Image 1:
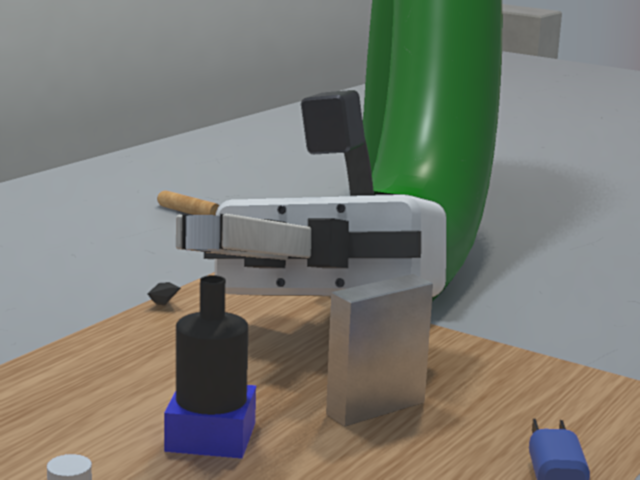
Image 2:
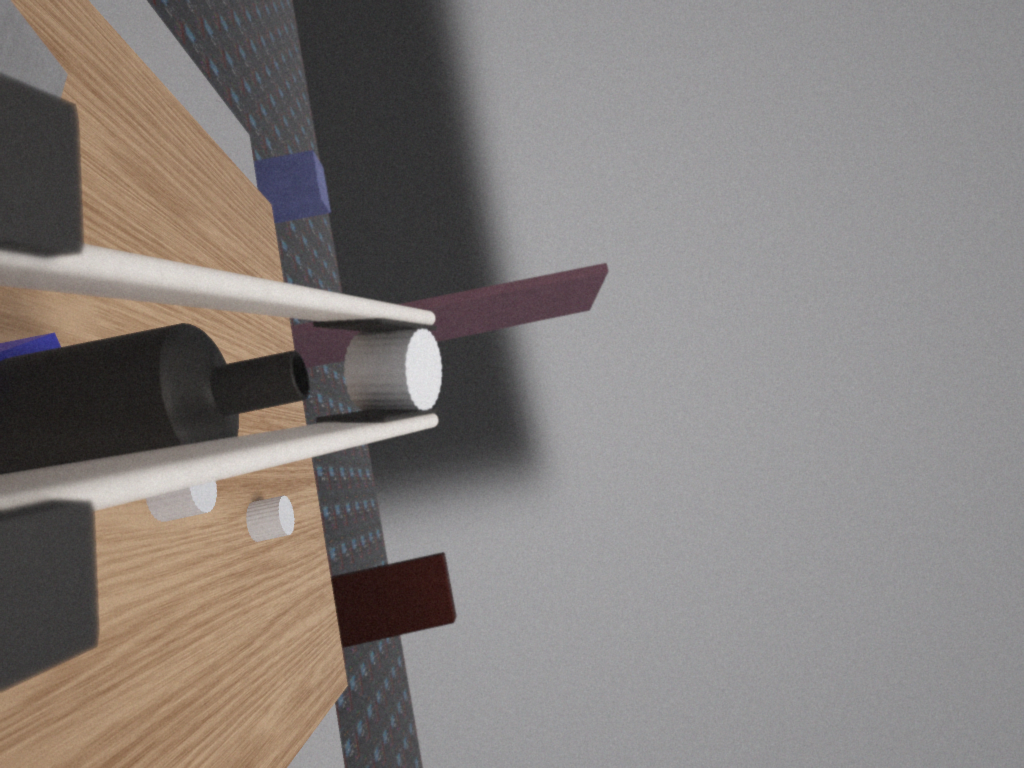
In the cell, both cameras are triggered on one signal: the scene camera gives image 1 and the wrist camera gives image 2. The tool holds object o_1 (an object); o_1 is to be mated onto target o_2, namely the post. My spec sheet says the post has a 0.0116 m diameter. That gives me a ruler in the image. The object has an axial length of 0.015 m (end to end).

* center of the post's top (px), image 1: [212, 279]
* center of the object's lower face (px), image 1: [206, 249]
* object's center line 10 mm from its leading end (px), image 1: [207, 227]
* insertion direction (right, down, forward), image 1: [-0.04, 0.95, 0.32]
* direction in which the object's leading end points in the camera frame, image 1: [-0.01, 1.00, -0.06]
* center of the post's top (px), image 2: [300, 375]
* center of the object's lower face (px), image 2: [366, 371]
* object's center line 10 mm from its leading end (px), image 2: [405, 370]
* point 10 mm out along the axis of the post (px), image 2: [344, 366]
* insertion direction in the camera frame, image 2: [-0.98, 0.20, -0.04]
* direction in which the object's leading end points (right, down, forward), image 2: [-0.96, 0.02, 0.29]
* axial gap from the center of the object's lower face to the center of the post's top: 14.2 mm
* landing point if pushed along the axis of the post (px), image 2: [305, 383]
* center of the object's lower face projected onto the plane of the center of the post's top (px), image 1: [206, 279]

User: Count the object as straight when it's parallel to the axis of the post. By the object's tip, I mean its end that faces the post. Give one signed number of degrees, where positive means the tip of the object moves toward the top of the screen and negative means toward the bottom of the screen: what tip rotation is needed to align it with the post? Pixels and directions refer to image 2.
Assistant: -9

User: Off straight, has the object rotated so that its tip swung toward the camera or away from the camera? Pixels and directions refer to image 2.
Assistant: Away from the camera

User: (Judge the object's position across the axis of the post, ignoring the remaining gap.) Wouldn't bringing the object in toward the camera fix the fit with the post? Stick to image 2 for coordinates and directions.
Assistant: Yes

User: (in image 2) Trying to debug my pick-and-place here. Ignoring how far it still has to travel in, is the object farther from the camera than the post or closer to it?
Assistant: Farther
